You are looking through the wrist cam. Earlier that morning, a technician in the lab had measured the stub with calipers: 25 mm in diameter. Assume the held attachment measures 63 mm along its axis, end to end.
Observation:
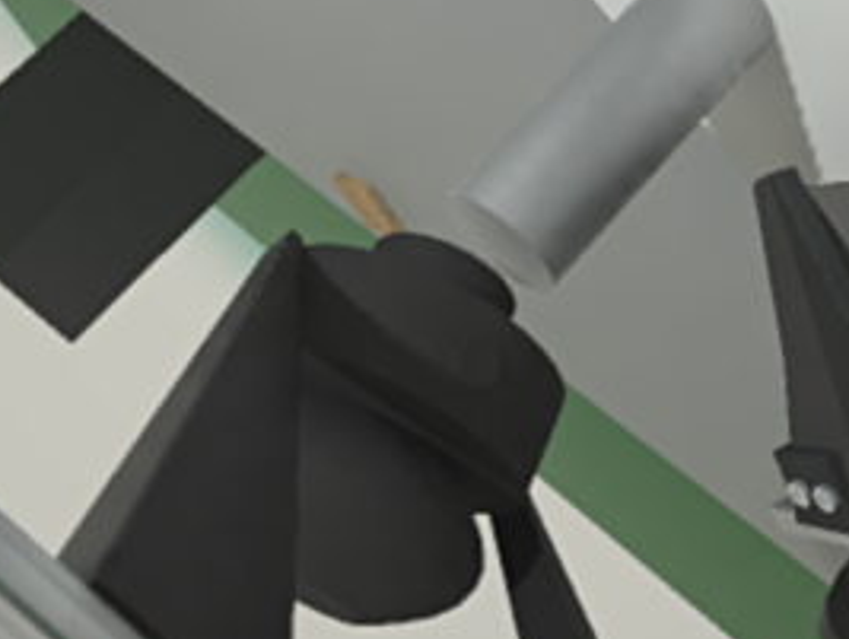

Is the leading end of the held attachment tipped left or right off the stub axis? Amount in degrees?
15° left
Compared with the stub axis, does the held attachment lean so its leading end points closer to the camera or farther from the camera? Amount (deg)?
13° farther
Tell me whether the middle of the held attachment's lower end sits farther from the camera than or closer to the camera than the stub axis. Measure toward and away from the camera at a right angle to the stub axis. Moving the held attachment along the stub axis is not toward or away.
farther
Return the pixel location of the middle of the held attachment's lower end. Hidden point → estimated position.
(443, 278)
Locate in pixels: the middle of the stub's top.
(497, 243)
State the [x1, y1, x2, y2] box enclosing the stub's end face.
[445, 194, 552, 292]
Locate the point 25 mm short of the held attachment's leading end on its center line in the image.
(389, 390)
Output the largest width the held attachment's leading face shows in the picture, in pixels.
156
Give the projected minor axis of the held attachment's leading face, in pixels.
67
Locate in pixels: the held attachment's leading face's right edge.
(511, 316)
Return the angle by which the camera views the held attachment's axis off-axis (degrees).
64
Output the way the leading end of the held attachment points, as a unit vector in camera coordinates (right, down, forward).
[0.45, -0.77, 0.45]
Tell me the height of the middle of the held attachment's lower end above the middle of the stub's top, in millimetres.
8.6
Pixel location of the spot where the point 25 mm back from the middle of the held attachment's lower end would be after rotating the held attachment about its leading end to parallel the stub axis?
(354, 374)
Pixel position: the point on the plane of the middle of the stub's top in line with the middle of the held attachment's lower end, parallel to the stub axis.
(473, 246)
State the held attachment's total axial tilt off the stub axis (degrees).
20
